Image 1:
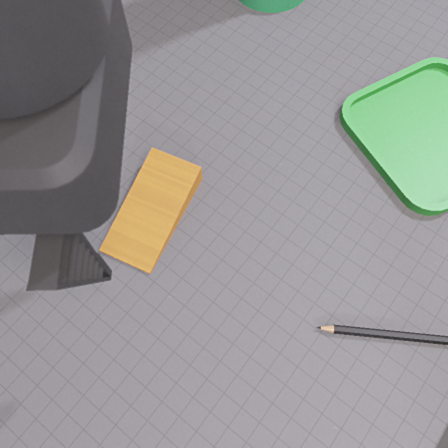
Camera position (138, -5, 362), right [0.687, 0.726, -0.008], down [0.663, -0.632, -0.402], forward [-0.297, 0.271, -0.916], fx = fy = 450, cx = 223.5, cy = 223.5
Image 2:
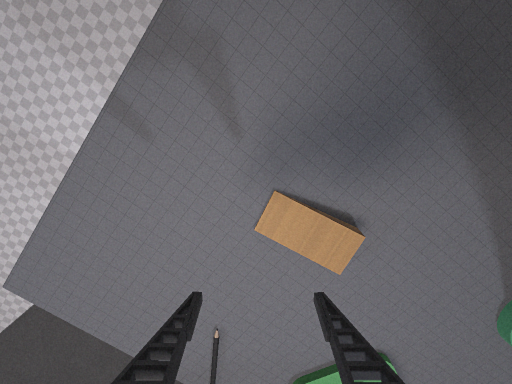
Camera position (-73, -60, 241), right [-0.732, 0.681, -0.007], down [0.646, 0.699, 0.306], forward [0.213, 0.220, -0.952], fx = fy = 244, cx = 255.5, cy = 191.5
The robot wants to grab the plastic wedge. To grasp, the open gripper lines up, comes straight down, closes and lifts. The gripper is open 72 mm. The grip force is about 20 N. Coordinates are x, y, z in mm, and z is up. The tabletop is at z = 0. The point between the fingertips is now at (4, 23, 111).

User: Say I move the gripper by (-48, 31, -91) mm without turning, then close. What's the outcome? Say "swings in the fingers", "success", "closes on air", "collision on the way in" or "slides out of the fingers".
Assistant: closes on air

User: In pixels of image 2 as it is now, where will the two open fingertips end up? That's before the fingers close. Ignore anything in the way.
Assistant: (278, 222) and (351, 222)

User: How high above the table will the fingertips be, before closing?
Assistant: 20 mm
